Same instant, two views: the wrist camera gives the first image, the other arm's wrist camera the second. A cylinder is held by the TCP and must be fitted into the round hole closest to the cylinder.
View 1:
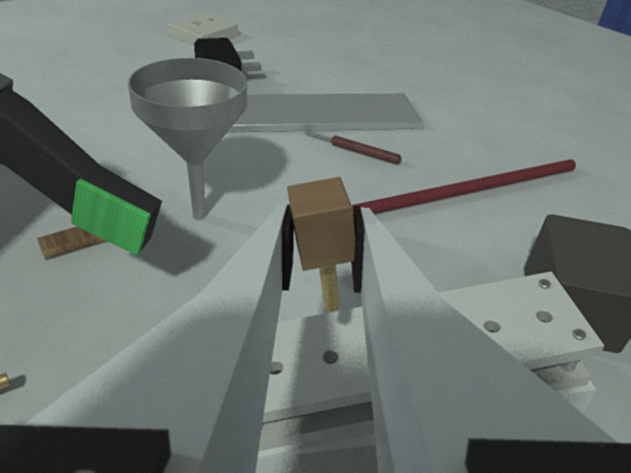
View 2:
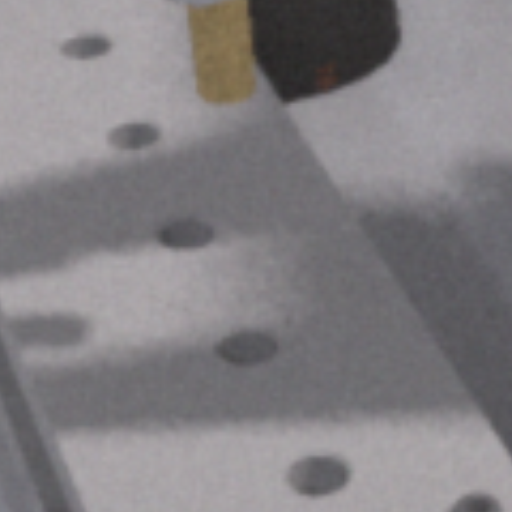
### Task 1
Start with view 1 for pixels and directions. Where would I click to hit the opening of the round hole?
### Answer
(330, 356)

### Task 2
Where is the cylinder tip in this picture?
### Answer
(332, 305)

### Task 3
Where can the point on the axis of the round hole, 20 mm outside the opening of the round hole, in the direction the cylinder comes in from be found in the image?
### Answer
(326, 317)

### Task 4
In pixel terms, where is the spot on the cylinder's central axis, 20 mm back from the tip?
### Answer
(325, 254)

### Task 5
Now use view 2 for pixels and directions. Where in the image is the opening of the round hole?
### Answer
(247, 344)

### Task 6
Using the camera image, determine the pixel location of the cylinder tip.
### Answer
(226, 88)

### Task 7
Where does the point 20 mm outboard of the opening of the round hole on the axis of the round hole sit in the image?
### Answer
(236, 151)

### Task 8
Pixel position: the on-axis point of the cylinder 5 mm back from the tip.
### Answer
(220, 36)

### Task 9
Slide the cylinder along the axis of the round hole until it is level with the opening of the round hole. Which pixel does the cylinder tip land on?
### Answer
(240, 330)

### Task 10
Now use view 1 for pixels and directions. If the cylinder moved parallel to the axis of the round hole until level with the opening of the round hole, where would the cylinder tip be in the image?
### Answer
(337, 355)

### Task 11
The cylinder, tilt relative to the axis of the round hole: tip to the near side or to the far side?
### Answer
near side

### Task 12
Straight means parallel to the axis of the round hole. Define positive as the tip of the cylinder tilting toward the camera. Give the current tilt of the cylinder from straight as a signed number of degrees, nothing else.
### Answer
3

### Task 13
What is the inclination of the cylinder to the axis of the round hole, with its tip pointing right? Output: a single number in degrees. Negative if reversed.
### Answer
+1

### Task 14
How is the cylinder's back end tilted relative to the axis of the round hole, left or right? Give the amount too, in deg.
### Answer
1° left

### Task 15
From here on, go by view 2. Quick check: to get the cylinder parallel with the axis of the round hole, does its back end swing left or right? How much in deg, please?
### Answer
3° right
